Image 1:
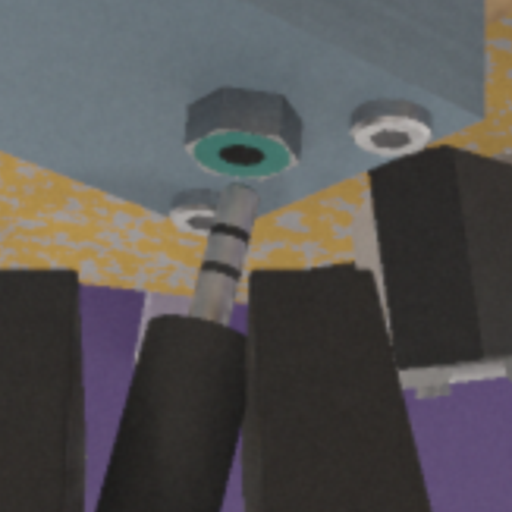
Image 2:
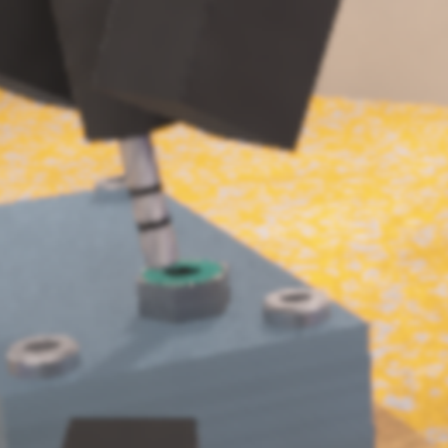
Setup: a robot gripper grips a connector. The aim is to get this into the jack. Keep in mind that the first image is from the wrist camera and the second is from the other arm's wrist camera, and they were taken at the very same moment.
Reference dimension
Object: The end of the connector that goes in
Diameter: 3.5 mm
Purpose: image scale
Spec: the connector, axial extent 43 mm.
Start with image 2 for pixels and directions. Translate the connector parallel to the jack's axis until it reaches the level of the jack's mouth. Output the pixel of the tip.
(165, 282)

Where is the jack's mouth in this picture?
(182, 271)

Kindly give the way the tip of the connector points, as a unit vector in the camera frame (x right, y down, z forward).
[0.19, 0.95, 0.23]

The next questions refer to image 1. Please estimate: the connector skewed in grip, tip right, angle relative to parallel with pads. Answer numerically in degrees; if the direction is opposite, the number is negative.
+15

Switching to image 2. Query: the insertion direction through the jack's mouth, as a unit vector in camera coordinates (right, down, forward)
[0.05, 0.95, 0.30]

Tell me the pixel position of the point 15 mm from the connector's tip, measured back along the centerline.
(130, 121)

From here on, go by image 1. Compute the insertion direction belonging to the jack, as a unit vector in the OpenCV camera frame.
[0.10, -0.88, 0.46]

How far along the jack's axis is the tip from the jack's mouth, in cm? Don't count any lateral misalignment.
0.2 cm

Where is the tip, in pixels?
(242, 189)

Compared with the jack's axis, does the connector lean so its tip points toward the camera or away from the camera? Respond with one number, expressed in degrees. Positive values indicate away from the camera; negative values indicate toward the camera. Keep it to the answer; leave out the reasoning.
-1

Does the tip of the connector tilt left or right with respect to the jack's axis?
Right

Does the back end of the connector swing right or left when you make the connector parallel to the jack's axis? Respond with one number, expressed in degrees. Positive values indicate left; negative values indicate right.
-9

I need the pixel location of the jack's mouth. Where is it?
(241, 155)

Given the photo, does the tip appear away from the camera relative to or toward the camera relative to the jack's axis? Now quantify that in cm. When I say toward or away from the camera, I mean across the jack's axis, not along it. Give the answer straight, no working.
Away, 0.4 cm

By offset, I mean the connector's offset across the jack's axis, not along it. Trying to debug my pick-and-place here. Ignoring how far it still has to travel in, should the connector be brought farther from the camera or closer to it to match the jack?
Closer

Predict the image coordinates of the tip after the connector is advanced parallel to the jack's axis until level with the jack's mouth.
(243, 173)

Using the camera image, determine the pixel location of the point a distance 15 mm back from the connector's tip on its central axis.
(200, 349)

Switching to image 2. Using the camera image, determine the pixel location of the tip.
(163, 267)

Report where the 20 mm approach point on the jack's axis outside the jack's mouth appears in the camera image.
(166, 79)
